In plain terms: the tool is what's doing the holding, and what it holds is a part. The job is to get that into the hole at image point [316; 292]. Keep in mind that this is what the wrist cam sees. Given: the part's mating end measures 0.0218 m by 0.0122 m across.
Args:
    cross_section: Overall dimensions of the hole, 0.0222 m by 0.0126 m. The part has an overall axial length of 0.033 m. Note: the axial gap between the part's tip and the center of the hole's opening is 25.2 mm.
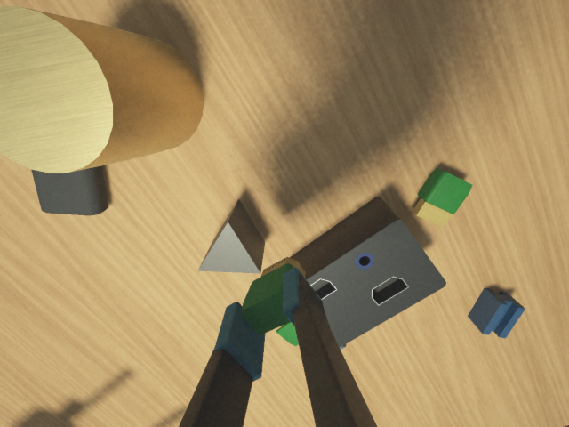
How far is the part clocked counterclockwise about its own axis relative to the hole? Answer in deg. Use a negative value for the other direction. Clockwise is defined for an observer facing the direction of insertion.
-4
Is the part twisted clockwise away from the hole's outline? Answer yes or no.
Yes
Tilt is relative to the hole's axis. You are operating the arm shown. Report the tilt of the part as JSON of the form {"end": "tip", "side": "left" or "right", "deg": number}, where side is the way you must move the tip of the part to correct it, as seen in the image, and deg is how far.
{"end": "tip", "side": "left", "deg": 8}
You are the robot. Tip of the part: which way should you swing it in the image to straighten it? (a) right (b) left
b
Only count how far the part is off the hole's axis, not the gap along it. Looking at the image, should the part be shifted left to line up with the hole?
No
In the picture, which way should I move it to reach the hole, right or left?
right
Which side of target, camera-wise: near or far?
Near.
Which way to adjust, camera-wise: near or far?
Far.
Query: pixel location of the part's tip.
(281, 271)
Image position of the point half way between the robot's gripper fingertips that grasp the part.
(274, 304)
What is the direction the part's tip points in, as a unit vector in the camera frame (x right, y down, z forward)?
[0.15, -0.36, 0.92]
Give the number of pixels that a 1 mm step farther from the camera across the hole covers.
1.3
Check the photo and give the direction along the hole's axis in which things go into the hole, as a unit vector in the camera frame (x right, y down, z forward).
[0.00, -0.37, 0.93]
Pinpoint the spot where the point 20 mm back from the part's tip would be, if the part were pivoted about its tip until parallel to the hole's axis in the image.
(281, 295)
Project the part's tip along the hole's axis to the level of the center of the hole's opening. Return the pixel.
(282, 248)
